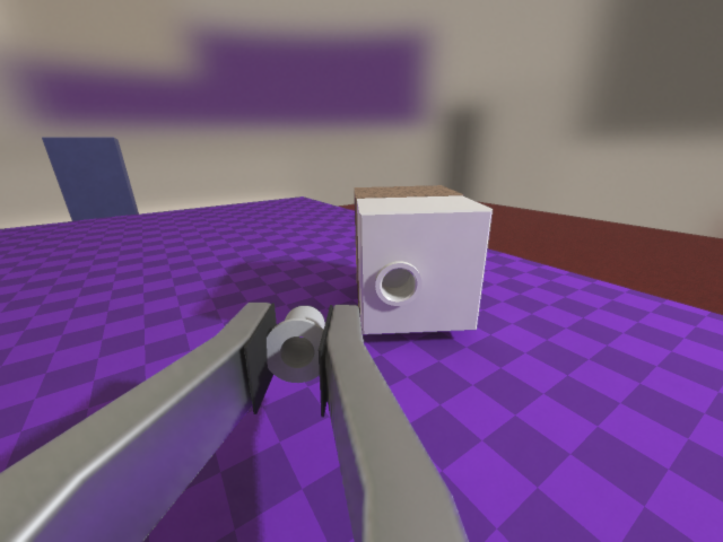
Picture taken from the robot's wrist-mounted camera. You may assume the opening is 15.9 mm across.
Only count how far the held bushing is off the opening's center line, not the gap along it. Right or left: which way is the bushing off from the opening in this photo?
It's off to the left.

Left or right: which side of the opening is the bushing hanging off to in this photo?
left

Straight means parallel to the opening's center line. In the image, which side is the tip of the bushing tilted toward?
Left

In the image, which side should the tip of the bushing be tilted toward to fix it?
Right

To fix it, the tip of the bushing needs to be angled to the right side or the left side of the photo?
It needs to be angled to the right side.

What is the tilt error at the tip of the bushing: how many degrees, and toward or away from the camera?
11° away from the camera

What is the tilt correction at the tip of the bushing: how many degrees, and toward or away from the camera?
11° toward the camera

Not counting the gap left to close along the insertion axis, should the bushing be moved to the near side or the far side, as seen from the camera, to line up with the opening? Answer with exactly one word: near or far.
near
